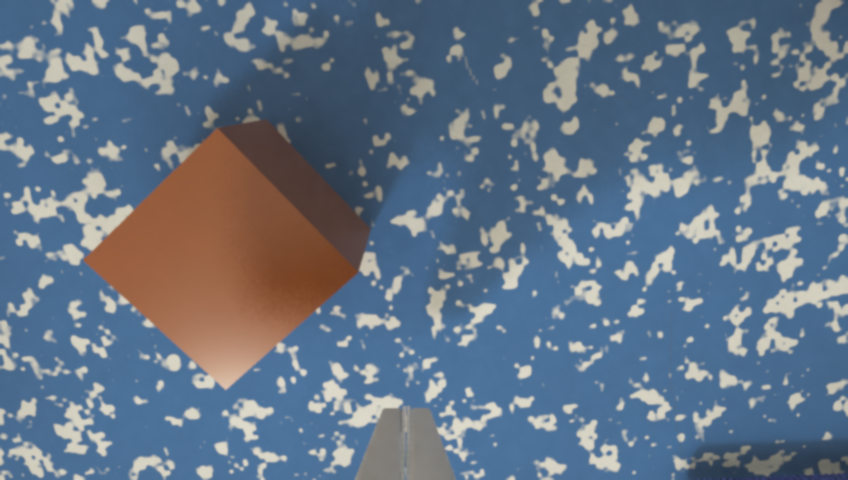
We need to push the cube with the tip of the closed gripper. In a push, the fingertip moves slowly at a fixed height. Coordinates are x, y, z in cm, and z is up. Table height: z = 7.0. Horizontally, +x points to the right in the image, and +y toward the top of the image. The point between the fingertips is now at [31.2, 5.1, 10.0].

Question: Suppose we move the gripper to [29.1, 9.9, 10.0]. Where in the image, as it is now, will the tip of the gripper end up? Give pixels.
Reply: [313, 236]

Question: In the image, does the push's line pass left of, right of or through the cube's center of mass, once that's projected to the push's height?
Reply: Right of it

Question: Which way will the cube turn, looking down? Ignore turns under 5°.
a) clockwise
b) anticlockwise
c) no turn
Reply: b

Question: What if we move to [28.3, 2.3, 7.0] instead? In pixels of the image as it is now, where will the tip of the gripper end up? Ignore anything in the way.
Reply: [315, 451]

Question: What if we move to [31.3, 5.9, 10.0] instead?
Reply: [407, 392]
